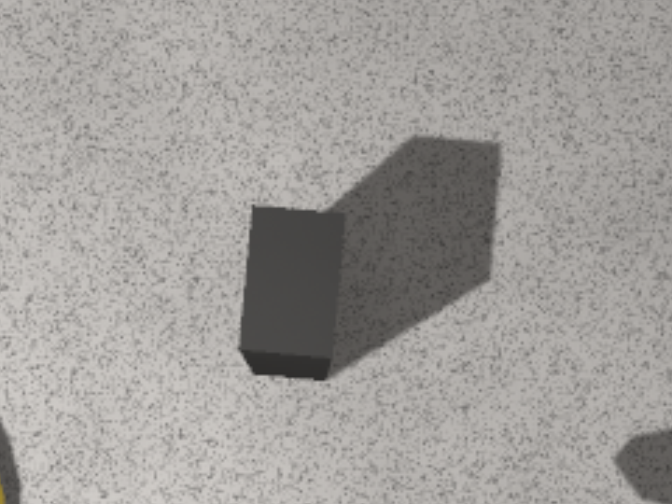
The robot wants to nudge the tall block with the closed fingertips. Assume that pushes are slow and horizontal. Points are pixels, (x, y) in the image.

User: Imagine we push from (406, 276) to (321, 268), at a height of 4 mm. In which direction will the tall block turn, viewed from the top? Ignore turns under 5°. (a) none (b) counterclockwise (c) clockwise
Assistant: b
